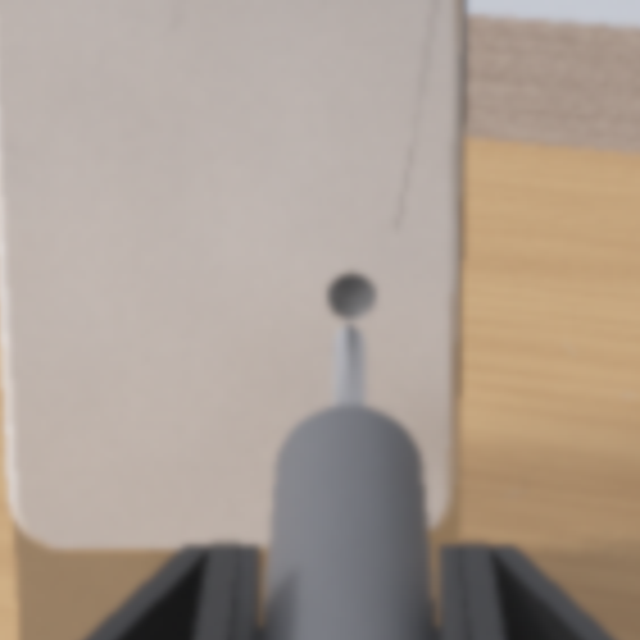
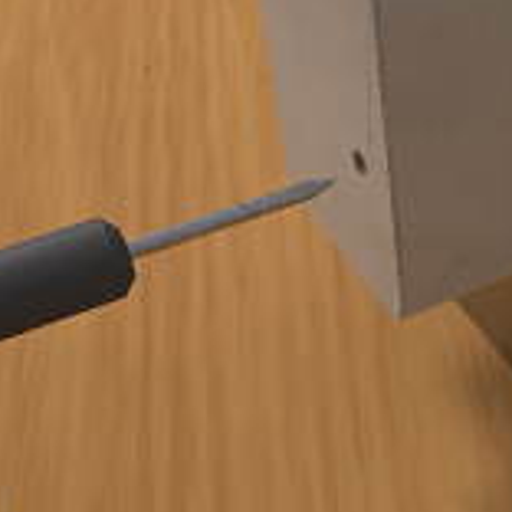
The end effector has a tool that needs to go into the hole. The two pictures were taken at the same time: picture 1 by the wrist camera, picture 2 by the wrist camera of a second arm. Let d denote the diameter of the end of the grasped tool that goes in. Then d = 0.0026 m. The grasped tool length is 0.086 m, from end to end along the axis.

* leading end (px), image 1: [349, 324]
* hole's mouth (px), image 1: [351, 296]
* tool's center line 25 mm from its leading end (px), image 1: [349, 435]
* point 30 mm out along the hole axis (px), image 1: [367, 428]
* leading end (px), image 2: [336, 180]
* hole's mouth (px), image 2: [360, 165]
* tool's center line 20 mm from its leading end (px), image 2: [200, 226]
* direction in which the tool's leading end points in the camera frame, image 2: [0.90, -0.33, 0.29]
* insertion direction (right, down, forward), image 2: [0.88, -0.36, 0.32]
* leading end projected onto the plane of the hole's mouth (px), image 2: [360, 171]
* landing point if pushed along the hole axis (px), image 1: [347, 310]
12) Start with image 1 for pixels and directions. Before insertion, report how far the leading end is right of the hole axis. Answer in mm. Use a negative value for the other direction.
-0.5
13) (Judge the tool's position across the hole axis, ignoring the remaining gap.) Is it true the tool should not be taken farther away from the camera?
Yes
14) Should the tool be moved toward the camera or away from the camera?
toward the camera
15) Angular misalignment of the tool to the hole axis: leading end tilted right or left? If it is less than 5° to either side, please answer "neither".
neither
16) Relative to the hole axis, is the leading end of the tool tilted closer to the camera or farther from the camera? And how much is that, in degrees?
1° farther
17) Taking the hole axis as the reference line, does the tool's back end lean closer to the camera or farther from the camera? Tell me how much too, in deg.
1° closer
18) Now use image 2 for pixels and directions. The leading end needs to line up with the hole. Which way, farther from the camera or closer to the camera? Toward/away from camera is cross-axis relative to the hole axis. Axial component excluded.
closer
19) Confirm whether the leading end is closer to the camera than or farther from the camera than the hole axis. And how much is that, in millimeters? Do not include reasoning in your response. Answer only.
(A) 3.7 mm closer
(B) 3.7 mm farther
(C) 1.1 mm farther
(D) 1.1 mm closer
C
